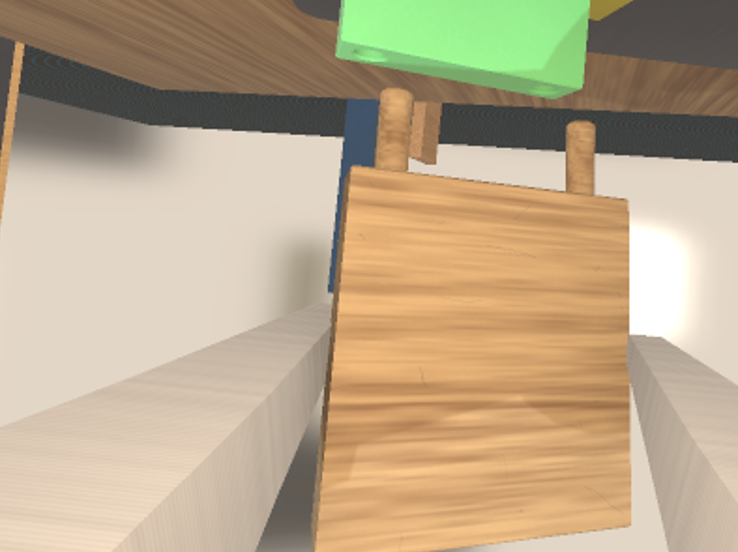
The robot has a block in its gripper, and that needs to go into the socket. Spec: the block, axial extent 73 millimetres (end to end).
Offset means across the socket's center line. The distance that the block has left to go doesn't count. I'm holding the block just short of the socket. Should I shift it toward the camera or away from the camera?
I should shift it away from the camera.
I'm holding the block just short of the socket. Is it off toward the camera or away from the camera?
It's off toward the camera.
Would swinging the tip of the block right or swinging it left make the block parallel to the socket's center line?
right
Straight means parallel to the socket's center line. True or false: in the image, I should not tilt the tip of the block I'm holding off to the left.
True
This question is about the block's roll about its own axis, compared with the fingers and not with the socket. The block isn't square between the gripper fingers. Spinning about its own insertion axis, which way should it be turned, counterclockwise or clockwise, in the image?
counterclockwise
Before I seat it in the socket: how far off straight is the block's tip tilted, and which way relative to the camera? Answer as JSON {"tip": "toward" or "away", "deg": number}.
{"tip": "away", "deg": 8}
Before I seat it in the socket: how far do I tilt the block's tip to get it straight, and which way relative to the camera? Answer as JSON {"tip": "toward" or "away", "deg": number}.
{"tip": "toward", "deg": 8}
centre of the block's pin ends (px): x=494, y=108
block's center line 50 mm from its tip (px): x=483, y=381
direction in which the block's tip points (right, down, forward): [0.05, -0.98, 0.18]
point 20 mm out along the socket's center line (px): x=453, y=170
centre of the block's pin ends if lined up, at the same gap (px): x=458, y=112
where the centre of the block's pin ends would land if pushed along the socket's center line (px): x=498, y=67
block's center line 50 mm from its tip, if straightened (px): x=470, y=371
